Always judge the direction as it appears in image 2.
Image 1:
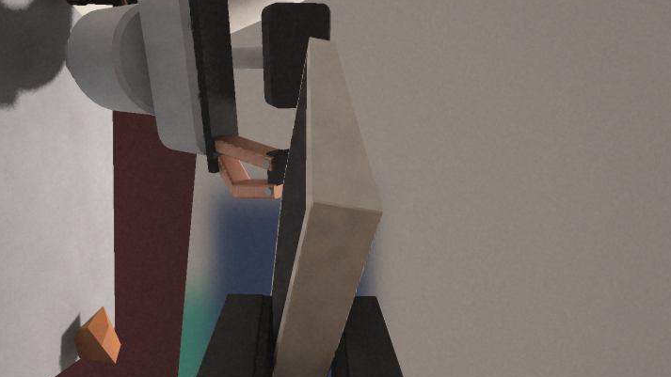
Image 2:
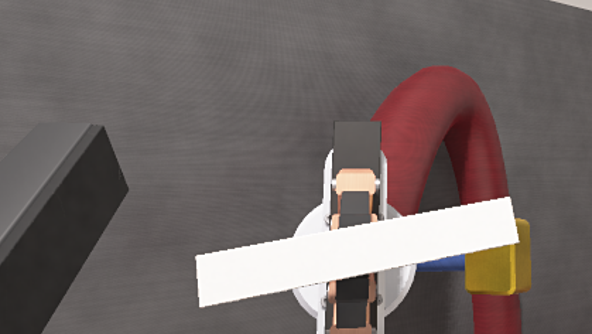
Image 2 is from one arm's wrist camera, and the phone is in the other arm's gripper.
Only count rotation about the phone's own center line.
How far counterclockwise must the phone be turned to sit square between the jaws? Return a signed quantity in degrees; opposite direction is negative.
-10
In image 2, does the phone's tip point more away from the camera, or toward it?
Toward
